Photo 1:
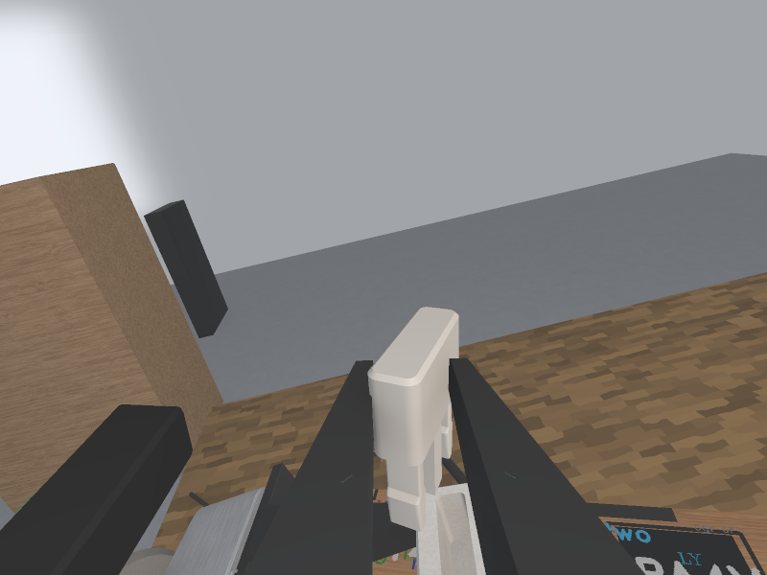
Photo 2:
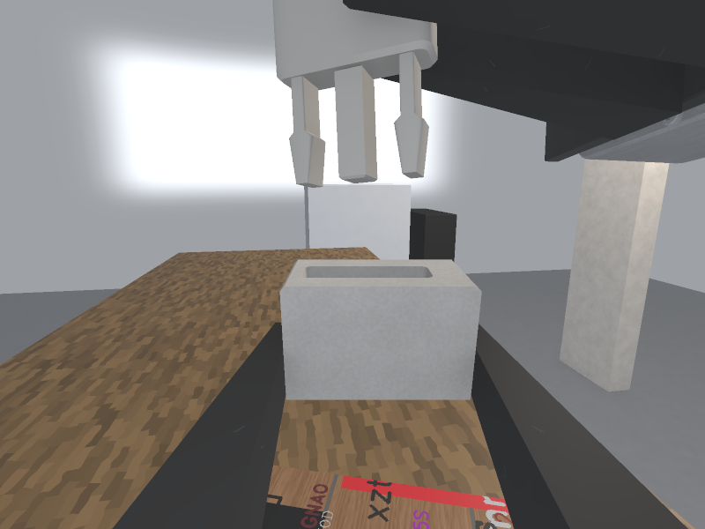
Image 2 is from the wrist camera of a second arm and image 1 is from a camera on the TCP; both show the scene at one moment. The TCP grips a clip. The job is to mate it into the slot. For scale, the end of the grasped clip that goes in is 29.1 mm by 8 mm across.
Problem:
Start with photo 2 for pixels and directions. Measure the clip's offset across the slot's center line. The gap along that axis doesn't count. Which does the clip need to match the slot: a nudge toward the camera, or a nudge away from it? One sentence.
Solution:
It needs a nudge away from the camera.
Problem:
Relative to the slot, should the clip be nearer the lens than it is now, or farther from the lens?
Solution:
Farther
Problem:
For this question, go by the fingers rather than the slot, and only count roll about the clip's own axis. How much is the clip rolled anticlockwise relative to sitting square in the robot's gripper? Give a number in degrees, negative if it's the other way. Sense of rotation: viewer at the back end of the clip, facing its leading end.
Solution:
-24
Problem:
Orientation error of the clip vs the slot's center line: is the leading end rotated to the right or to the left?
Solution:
Right
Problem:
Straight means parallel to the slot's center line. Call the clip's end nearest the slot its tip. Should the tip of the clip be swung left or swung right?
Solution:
It should be swung left.
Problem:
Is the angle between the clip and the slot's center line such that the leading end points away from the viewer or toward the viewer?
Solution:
Toward
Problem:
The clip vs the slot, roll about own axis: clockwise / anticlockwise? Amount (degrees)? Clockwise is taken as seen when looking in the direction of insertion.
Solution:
Clockwise, 21°
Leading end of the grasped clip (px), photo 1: (423, 483)
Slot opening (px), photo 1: (455, 542)
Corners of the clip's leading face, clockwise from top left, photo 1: (425, 444), (452, 451), (422, 532), (389, 521)
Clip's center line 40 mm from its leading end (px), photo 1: (418, 349)
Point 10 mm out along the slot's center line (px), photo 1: (447, 517)
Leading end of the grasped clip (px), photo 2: (358, 180)
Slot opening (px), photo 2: (366, 271)
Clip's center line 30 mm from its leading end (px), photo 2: (353, 32)
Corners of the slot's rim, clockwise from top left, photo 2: (305, 266), (426, 266), (434, 277), (300, 277)
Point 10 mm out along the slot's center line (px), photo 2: (367, 230)
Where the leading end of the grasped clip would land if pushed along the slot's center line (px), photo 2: (358, 276)
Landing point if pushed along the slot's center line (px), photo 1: (441, 536)
